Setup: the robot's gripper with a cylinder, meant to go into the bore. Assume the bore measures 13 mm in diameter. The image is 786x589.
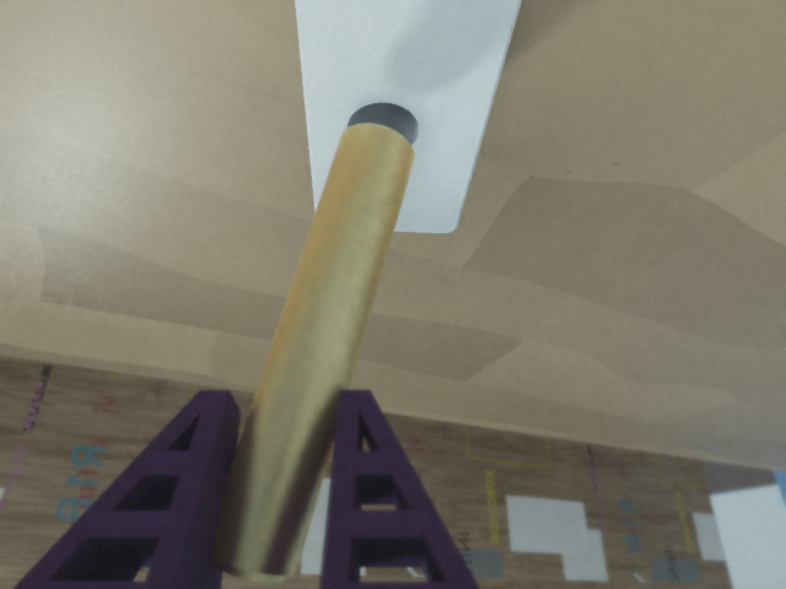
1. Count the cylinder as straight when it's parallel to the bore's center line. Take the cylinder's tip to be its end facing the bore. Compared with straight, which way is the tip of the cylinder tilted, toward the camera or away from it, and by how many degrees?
Toward the camera, 13°
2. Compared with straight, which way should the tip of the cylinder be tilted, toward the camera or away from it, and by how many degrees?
Away from the camera, 13°
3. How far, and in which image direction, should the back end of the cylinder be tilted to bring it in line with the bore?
14° to the right
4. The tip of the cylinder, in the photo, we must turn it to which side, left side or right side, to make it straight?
left
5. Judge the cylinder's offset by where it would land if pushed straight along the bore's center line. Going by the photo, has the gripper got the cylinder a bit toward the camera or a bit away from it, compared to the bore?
A bit toward the camera, 5.1 mm.
